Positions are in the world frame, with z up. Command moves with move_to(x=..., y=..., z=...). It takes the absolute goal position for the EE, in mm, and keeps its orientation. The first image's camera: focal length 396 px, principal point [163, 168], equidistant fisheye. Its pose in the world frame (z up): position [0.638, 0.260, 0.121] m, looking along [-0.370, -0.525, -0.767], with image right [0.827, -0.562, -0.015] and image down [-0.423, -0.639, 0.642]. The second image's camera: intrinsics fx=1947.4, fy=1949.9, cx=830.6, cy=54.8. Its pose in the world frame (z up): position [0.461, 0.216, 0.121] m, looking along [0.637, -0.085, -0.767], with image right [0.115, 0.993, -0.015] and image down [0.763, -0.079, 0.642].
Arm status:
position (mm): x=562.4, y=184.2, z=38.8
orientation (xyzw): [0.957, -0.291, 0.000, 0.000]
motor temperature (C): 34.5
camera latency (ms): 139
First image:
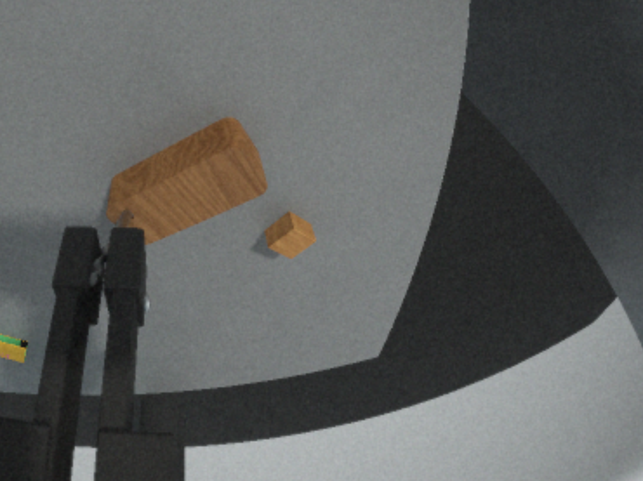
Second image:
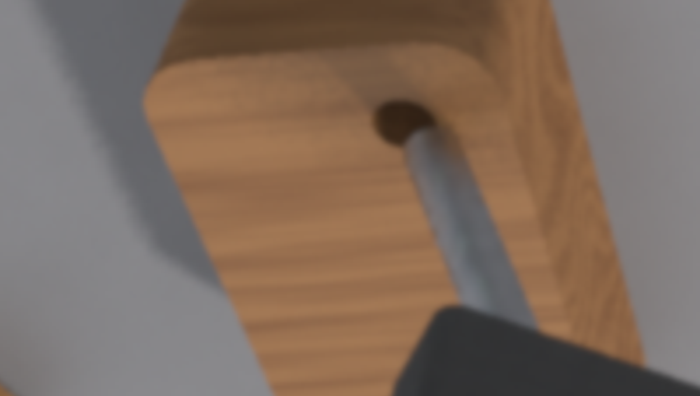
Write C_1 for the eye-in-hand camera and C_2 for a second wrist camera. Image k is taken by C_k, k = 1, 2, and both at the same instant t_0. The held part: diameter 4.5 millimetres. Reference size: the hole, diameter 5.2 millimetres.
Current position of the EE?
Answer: x=562.4, y=184.2, z=38.8

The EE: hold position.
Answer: move_to(x=562.4, y=184.2, z=38.8)
